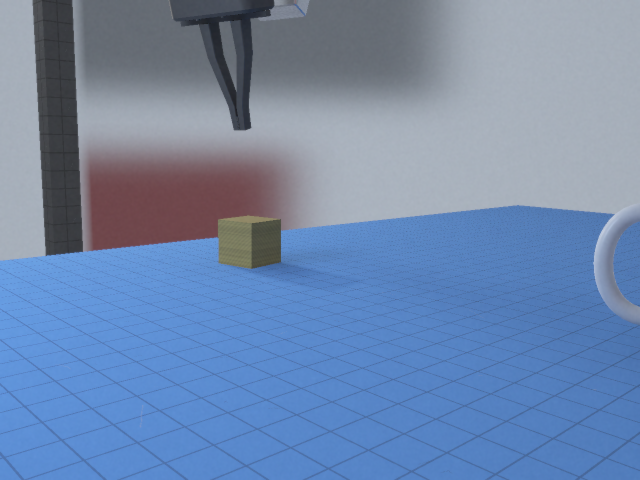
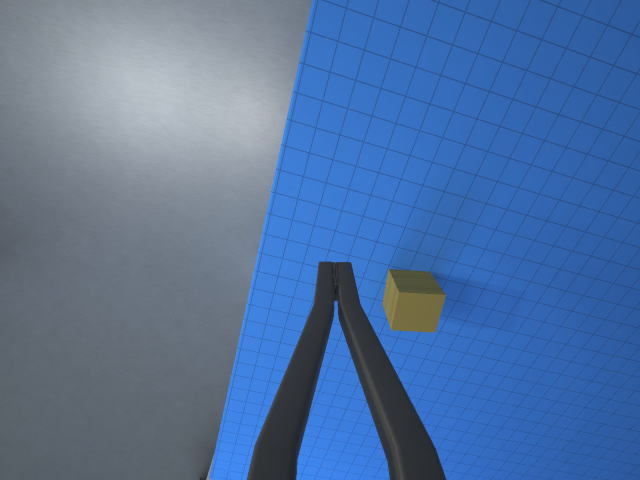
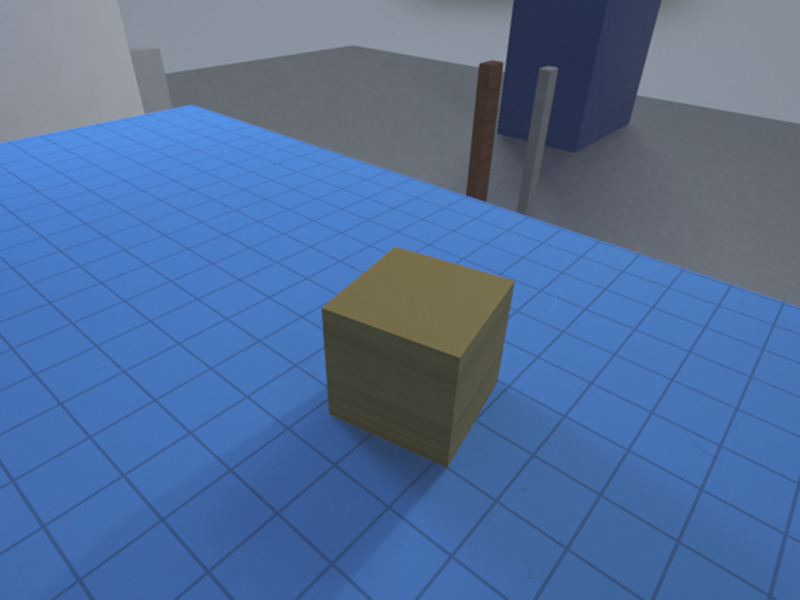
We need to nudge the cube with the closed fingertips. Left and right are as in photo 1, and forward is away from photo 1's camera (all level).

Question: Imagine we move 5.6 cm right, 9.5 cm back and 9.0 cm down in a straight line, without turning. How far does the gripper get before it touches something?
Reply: All the way
